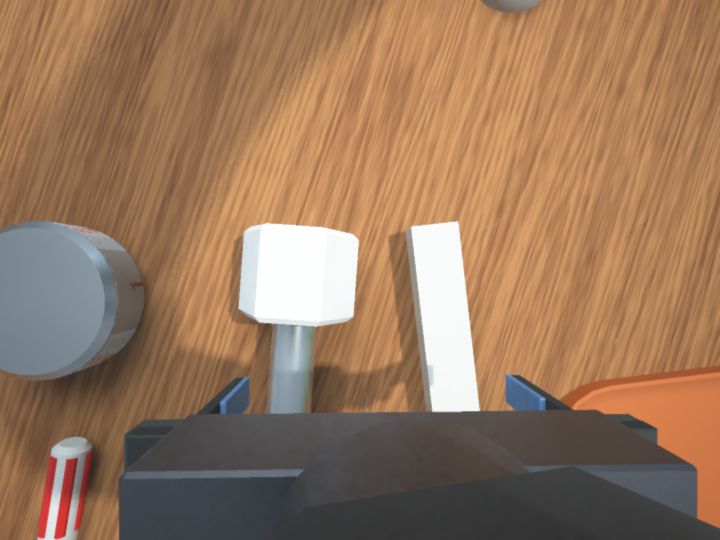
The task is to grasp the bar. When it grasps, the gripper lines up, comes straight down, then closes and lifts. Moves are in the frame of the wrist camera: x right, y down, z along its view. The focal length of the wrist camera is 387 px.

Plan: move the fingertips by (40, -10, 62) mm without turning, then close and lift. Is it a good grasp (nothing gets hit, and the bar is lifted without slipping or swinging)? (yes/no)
yes
